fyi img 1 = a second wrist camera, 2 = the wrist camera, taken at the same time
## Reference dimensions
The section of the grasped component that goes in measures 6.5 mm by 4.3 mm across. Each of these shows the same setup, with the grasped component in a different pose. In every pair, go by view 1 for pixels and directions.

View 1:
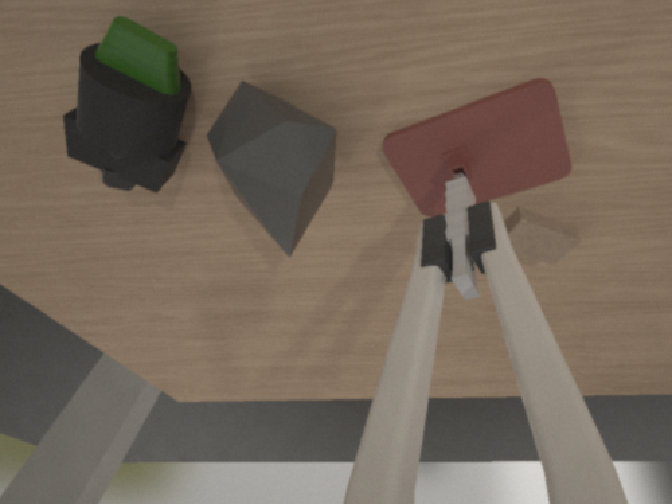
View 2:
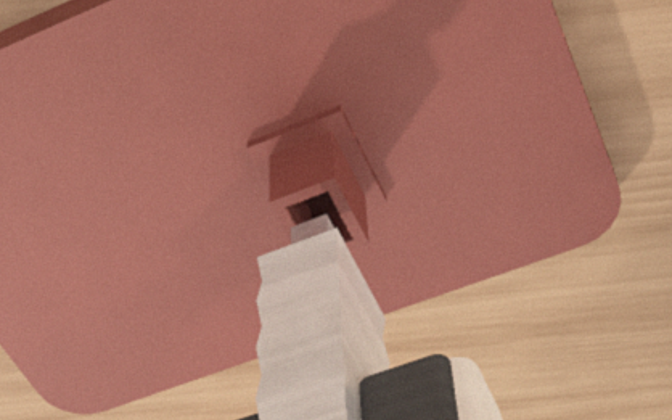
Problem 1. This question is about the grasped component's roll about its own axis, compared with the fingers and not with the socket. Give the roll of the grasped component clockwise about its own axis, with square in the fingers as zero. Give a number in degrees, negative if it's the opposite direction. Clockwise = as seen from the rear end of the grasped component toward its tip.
0
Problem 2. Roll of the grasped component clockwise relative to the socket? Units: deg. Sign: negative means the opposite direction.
0
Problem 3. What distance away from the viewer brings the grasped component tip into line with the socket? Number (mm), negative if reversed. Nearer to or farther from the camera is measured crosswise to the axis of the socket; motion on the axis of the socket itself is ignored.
0.0
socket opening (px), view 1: (460, 174)
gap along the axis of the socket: 3.3 mm

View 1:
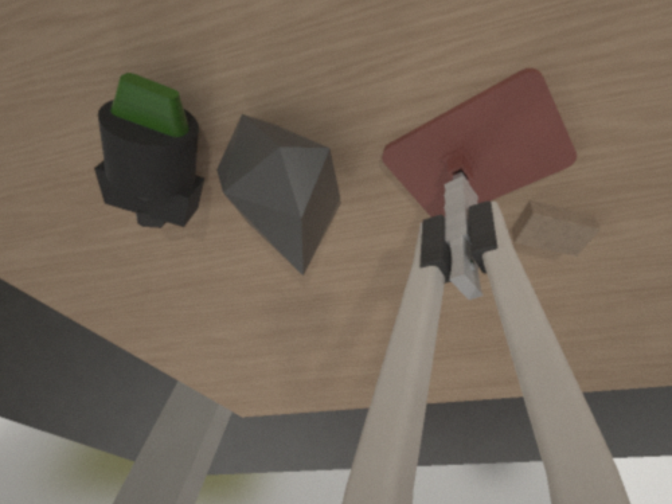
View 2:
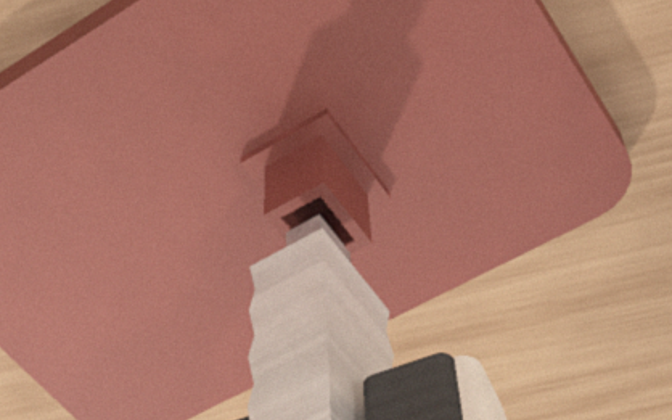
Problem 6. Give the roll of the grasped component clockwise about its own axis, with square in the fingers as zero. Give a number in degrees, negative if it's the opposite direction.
-9
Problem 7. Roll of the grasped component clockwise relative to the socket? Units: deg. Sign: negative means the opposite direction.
0
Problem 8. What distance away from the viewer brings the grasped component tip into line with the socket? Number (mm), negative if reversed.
0.1
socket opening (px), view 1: (460, 176)
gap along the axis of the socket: 2.2 mm
